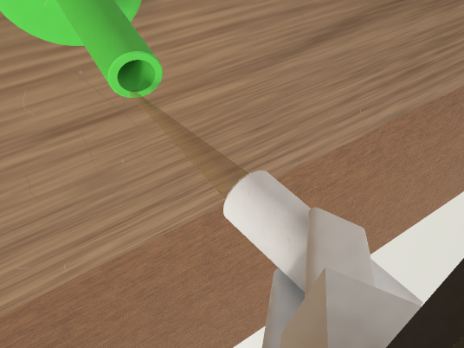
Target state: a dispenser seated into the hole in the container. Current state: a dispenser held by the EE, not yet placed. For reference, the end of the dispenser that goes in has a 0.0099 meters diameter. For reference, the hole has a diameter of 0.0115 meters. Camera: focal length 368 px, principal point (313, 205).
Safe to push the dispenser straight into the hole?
Not yet. Swing the dispenser's back end 11° left, pivoting on its tip. Shift the dispenser 4.0 mm right and 3.3 mm to the near side. Then slide it straight in.
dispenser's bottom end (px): (132, 92)
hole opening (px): (136, 76)
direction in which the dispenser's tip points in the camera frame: [-0.73, -0.60, 0.34]
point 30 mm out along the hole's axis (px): (180, 140)
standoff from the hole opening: 1.5 mm
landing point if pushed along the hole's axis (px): (130, 89)
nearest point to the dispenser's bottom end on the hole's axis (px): (138, 79)
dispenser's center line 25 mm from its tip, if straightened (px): (167, 145)
